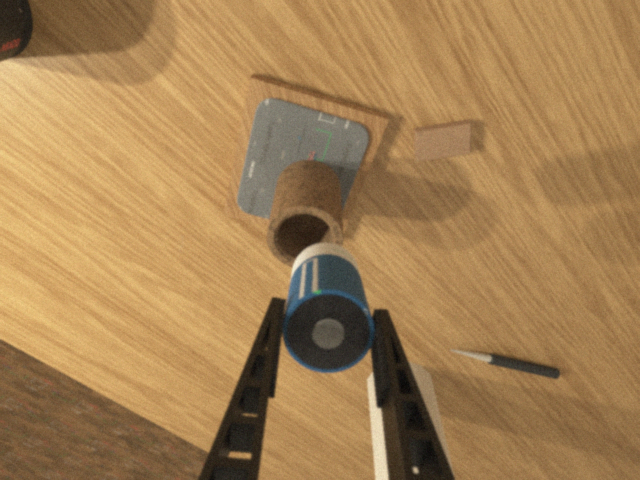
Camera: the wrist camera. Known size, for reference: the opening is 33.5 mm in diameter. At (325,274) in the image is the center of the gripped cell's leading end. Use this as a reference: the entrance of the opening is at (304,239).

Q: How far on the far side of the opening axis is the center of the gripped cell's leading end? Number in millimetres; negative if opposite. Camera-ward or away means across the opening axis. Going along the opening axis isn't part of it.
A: -12.0
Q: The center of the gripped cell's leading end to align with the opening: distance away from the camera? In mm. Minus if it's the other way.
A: 12.0
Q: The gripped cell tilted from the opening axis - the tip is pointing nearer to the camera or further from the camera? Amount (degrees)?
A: 20° further
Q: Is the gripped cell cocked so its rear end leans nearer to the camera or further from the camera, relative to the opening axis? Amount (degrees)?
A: 20° nearer
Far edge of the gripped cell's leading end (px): (324,305)
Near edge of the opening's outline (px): (305,215)
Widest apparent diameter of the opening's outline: 56 px
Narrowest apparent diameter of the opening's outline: 46 px
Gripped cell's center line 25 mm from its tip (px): (326,294)
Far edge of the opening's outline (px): (304,261)
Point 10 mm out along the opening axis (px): (304,249)
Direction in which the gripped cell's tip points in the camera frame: [0.00, -0.26, 0.96]
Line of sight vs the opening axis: 35°
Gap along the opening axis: 46.8 mm
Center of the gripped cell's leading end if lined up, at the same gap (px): (300,292)
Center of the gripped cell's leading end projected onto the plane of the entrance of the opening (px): (325,223)
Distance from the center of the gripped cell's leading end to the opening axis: 16.9 mm
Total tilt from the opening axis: 20°
